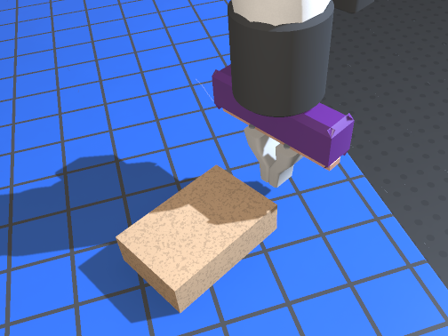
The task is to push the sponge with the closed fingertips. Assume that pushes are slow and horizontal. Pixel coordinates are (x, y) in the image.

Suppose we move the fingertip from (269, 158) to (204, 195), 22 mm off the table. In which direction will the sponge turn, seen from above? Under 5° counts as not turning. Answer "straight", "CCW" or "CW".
CCW
